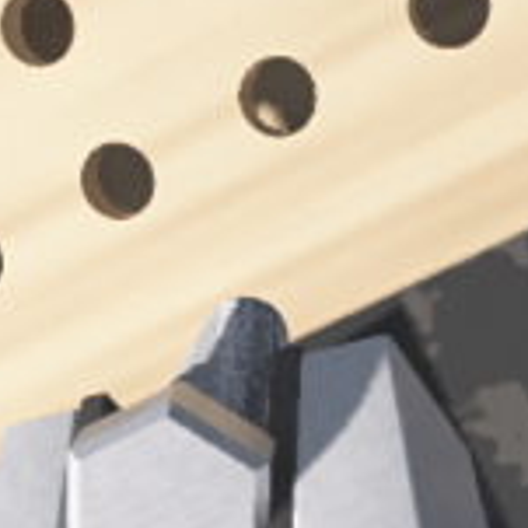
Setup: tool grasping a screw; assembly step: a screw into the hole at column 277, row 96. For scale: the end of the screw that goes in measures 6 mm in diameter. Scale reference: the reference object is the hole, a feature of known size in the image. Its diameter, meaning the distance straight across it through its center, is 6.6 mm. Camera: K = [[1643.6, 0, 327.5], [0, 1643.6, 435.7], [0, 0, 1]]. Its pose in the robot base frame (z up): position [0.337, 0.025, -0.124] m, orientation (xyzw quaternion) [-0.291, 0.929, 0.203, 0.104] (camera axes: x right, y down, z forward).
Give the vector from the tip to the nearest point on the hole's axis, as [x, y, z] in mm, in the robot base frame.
[10.7, -10.2, -0.5]
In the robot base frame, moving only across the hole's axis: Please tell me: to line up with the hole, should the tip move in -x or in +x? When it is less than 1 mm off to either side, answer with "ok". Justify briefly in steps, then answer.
Move right ≈ -3.5 mm, along [-0.84, -0.53, -0.12]
Move down in the image ≈ -14.4 mm, along [-0.54, 0.84, 0.06]
x: -3.5 × -0.84 + -14.4 × -0.54 = 10.7 mm
Final answer: +x
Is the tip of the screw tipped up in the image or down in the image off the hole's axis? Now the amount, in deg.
0 degrees
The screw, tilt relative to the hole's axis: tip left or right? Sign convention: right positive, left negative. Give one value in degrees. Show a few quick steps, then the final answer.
Tip at [246, 336]
30 mm back along its center line: [188, 464]
If it were straight, that would be at [106, 458]
The difference has a component of 80.9 px right
At about 18.86 px/mm, that's 80.9 / 18.86 = 4.3 mm
Its tail end leans asin(4.3 / 30) = 8° that way, so its tip points left
Final answer: -8
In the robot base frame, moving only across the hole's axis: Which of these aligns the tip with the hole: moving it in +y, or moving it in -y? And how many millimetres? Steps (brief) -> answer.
Move right ≈ -3.5 mm, along [-0.84, -0.53, -0.12]
Move down in the image ≈ -14.4 mm, along [-0.54, 0.84, 0.06]
y: -3.5 × -0.53 + -14.4 × 0.84 = -10.2 mm
Final answer: -y, 10.2 mm
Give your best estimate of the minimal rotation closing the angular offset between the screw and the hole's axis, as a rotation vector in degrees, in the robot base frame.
[-4, 7, 1]
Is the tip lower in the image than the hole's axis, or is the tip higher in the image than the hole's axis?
lower
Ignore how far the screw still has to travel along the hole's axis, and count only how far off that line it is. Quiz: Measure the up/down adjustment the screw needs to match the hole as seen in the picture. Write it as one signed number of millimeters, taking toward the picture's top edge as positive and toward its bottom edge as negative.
+14.4 mm
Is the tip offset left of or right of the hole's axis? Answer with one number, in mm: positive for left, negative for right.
-3.5
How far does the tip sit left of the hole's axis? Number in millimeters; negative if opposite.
-3.5
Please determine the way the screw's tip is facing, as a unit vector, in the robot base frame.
[0.19, 0.19, -0.96]
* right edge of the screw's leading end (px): [289, 337]
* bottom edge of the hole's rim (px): [278, 137]
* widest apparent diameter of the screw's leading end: 85 px
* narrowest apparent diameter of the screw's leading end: 81 px
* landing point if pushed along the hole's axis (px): [319, 273]
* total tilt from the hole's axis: 8 degrees
